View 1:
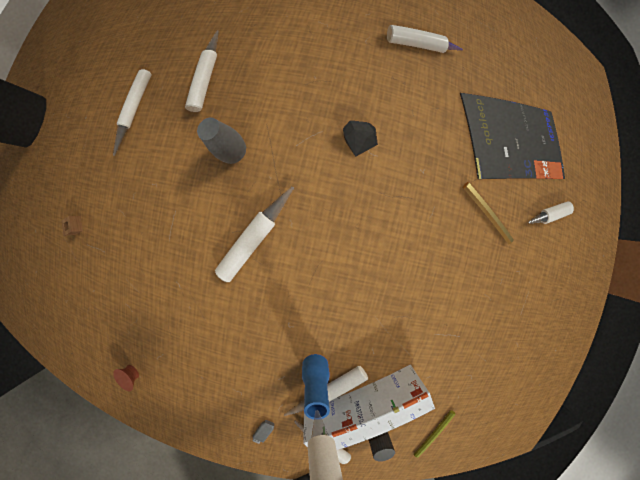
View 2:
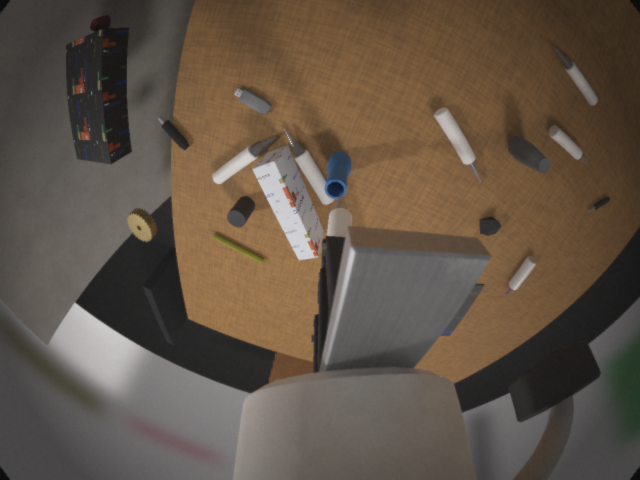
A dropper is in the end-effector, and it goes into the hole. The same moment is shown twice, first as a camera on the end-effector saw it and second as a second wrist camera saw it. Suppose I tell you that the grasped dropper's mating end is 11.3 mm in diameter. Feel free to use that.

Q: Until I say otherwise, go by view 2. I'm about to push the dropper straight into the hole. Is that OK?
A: Not yet. Tilt the dropper's rear end 3° to the left and 3° toward the viewer, pivoting on its leading end. Move the dropper 4.8 mm to the left. Then push it straight in.
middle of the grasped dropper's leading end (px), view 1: (316, 411)
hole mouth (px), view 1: (316, 411)
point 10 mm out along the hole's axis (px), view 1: (317, 421)
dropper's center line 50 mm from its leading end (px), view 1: (325, 471)
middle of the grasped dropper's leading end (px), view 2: (341, 193)
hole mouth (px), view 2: (335, 189)
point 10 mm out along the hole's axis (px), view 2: (334, 195)
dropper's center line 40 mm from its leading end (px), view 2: (340, 227)
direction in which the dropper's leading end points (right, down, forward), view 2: [0.09, -0.67, 0.74]
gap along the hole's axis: 5.3 mm
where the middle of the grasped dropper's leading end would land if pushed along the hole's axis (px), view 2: (341, 190)
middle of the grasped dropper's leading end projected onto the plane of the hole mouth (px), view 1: (316, 406)
